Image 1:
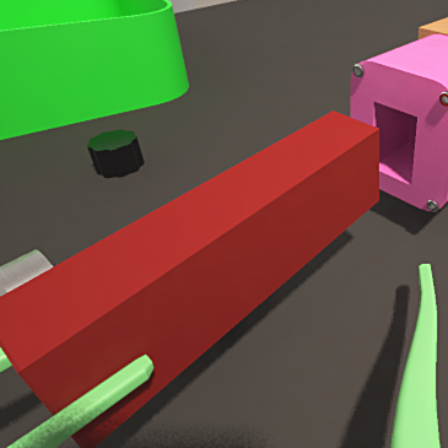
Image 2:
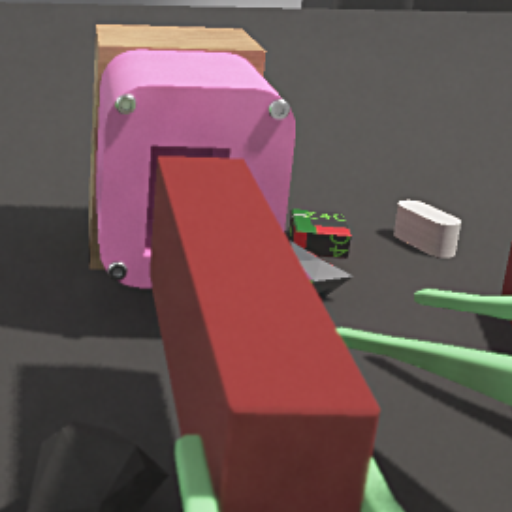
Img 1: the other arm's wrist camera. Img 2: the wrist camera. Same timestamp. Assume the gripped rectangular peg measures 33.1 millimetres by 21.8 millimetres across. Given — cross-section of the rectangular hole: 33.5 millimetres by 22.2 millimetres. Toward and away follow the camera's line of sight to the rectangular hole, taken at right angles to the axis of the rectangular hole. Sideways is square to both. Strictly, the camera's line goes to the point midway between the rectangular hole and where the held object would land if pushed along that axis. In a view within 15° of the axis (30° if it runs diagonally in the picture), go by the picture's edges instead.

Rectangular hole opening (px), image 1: (392, 144)
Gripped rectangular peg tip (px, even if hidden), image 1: (357, 156)
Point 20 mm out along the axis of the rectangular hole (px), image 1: (363, 163)
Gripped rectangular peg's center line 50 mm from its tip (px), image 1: (254, 228)
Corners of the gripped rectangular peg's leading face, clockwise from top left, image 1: (335, 112), (379, 128), (378, 197), (339, 179)
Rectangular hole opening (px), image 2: (186, 203)
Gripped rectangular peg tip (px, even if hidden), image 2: (195, 216)
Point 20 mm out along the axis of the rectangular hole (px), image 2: (195, 228)
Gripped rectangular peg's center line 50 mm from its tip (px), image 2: (227, 310)
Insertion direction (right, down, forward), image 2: [0.00, -0.32, 0.95]
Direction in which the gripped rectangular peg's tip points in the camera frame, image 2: [-0.02, -0.36, 0.93]
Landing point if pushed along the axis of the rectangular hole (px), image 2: (185, 188)
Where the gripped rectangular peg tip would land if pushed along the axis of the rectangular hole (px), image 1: (392, 134)
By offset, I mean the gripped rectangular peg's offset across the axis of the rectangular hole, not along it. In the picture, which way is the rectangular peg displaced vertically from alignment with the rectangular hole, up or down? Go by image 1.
Up
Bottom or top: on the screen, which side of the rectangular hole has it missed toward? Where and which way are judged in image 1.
top
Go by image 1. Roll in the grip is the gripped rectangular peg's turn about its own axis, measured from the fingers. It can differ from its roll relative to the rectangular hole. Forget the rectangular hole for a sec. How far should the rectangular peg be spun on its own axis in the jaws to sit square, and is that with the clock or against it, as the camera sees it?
2 degrees against the clock
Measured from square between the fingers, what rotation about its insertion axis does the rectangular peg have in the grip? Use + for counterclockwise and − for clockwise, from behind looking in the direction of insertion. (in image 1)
-2°
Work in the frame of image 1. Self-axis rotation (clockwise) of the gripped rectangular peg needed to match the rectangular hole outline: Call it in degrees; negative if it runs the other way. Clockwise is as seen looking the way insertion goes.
0
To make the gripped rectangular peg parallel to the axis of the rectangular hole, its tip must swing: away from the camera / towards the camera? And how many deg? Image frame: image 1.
Away, 1 deg
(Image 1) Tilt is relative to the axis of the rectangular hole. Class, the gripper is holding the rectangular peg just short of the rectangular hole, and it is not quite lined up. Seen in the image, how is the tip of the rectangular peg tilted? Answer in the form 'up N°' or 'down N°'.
up 3°
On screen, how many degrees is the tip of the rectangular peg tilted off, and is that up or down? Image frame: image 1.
3°, up
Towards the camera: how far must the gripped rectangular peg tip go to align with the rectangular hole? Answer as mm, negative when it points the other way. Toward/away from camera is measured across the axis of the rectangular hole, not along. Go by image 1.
-2.6
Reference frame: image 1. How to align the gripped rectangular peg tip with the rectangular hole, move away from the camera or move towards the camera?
Away
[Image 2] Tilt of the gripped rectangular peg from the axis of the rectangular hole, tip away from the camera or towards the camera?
Towards
